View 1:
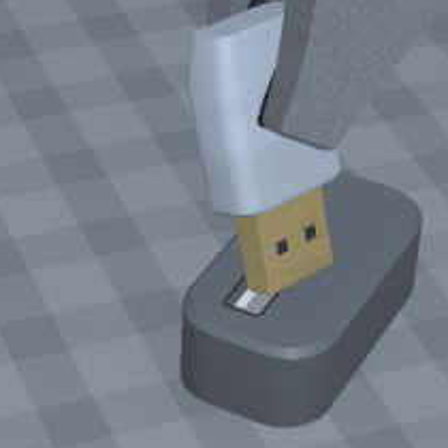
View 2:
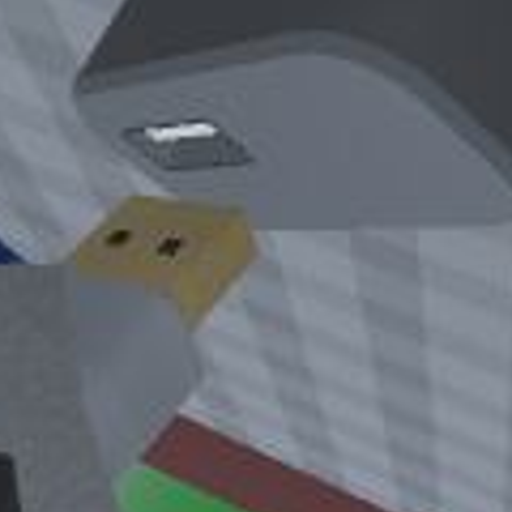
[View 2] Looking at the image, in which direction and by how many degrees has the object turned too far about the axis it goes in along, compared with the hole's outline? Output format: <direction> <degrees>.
clockwise 18

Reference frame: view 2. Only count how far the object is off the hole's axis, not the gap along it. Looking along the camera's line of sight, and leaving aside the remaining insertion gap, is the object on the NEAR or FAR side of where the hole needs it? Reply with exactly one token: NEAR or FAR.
FAR

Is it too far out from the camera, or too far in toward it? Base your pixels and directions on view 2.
Too far out from the camera, 3 mm.

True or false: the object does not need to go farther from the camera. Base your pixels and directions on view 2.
True

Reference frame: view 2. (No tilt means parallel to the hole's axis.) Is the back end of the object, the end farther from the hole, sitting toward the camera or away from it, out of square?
Toward the camera

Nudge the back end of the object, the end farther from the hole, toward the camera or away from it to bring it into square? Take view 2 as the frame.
Away from it

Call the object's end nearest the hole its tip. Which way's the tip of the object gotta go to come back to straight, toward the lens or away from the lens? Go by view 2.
Toward

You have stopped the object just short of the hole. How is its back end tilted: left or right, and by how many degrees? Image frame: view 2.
Left, 12°

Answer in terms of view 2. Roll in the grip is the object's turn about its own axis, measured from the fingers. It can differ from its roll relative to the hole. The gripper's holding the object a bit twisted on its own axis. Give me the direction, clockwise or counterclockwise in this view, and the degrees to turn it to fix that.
Clockwise, 21°

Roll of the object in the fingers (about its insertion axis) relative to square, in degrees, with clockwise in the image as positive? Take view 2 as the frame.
-21°

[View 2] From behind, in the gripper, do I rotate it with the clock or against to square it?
with

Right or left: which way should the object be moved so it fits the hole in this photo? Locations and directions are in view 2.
left

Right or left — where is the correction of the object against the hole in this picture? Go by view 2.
Left

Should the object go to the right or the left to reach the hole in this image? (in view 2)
The left
